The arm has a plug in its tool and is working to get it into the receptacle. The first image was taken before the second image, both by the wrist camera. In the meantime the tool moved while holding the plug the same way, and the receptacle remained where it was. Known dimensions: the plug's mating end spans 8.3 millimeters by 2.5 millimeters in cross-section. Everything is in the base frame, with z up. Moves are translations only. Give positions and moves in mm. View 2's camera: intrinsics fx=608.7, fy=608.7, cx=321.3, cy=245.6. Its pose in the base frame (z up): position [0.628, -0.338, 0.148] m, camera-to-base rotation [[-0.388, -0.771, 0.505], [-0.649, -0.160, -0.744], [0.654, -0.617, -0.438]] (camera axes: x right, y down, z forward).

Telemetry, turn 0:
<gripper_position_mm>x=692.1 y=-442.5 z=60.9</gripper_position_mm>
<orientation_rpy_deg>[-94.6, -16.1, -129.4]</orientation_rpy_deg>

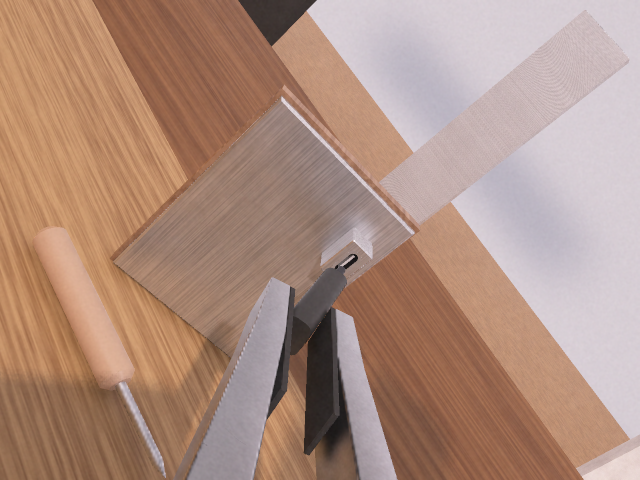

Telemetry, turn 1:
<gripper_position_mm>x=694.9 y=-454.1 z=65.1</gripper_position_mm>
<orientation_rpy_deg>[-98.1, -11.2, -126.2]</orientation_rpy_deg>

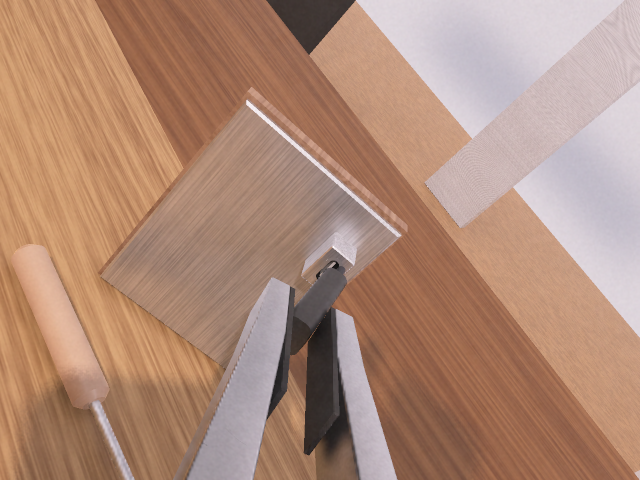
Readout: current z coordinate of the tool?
65.1
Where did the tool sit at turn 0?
x=692.1 y=-442.5 z=60.9
